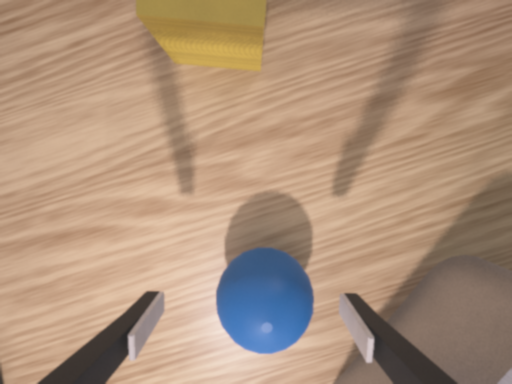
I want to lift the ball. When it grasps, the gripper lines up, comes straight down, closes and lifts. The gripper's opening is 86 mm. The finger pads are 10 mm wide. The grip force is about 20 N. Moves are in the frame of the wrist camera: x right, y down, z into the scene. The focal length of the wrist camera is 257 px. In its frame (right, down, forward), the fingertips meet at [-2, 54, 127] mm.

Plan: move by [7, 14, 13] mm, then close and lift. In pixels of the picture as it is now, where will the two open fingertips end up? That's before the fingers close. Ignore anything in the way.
[185, 316] and [343, 318]

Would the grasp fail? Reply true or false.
true

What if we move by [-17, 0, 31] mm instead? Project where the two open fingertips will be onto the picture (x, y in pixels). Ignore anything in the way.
[155, 279] and [295, 281]

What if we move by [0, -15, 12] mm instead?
[172, 263] and [331, 265]
